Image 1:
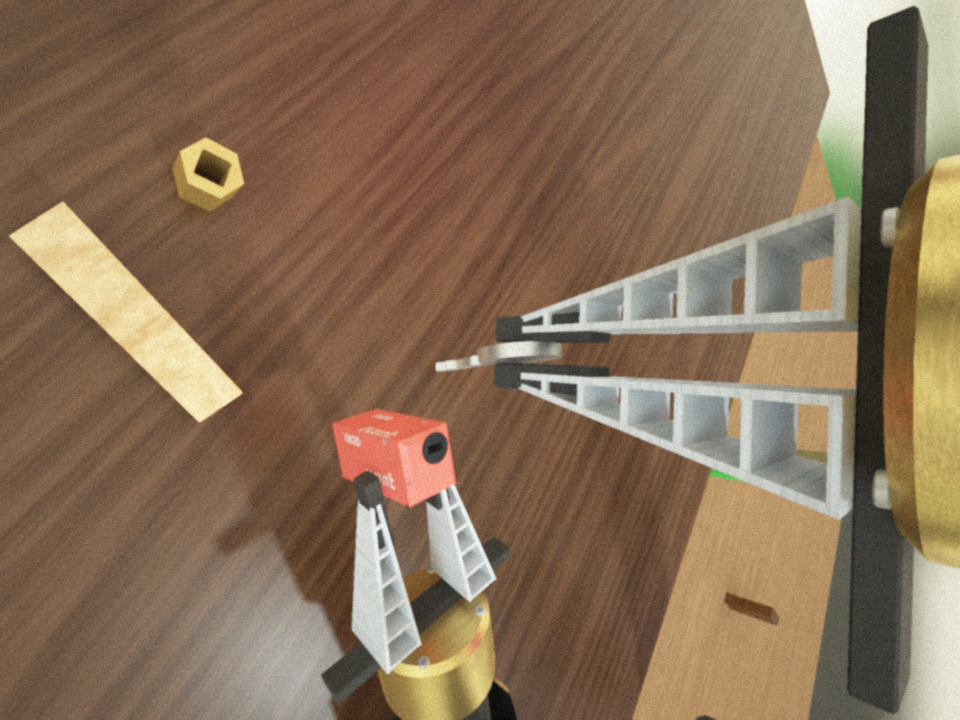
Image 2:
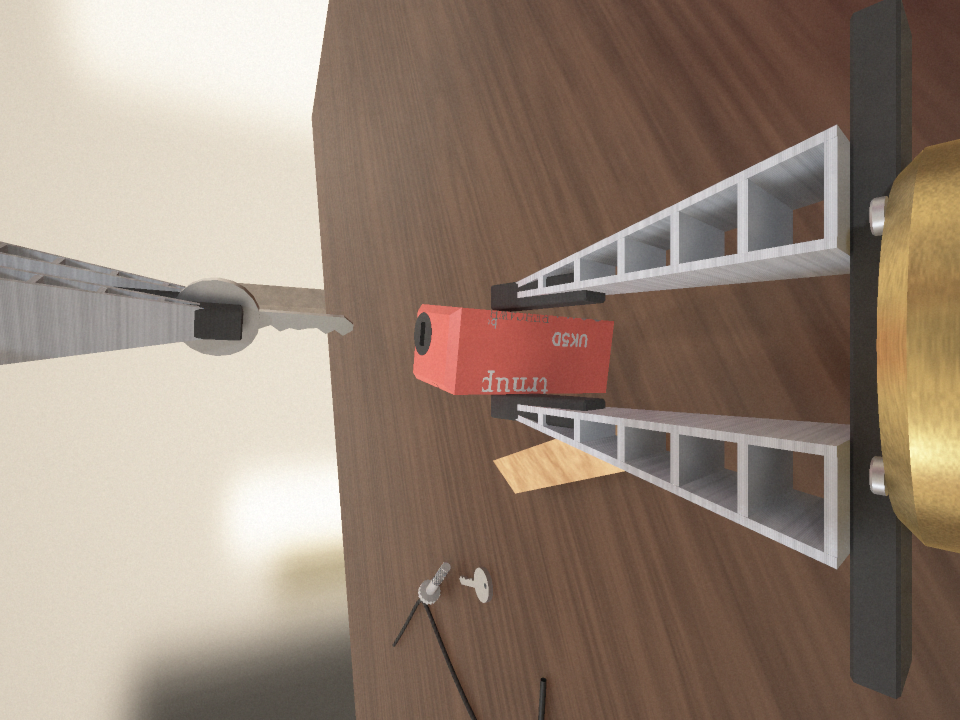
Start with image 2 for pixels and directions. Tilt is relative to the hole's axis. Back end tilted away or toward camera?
away

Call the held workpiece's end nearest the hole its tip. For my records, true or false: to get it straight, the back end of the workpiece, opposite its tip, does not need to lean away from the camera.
True

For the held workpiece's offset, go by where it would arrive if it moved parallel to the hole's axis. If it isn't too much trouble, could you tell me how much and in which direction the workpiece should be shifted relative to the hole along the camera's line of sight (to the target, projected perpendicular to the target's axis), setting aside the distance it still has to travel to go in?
31.6 mm toward the camera

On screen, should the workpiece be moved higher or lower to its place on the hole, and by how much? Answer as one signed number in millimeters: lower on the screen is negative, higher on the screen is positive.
-1.1 mm

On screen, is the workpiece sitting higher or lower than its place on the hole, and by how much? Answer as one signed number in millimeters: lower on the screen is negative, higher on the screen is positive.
+1.1 mm

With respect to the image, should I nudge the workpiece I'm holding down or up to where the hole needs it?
down
